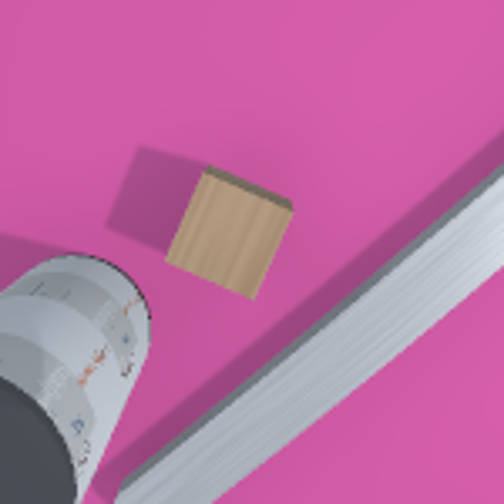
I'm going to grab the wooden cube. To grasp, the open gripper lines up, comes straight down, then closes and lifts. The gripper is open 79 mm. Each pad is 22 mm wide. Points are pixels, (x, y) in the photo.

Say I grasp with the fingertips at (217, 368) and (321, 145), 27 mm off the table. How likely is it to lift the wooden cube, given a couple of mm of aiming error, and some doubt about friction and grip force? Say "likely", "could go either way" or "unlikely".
could go either way
